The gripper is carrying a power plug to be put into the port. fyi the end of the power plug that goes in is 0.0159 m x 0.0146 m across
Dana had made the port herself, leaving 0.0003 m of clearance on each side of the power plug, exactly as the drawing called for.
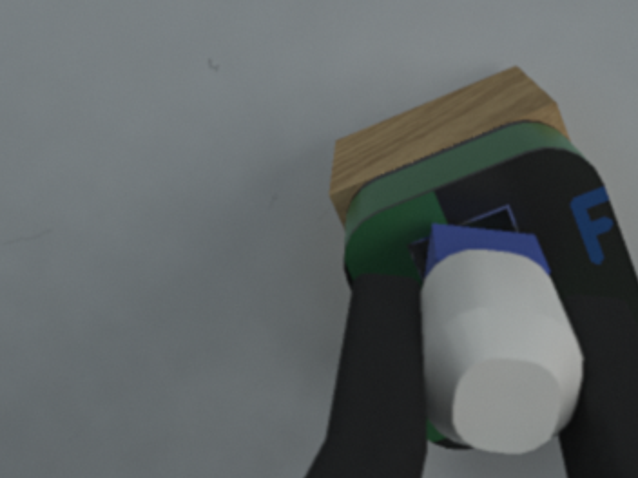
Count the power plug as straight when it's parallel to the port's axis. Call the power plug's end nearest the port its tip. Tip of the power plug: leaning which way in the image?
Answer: Right

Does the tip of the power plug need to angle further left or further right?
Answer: Further left

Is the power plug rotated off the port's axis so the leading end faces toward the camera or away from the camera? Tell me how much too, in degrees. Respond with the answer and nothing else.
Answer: 0 degrees

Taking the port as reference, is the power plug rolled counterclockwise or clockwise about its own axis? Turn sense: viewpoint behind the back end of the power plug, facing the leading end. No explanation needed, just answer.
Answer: clockwise

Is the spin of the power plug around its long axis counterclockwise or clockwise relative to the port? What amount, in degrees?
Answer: clockwise, 29 degrees
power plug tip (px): (476, 272)
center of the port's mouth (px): (475, 268)
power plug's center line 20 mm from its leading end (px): (488, 328)
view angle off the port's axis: 22 degrees
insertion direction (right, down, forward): [0.03, -0.30, 0.95]
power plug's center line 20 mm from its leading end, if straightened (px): (493, 326)
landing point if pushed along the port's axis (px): (474, 268)
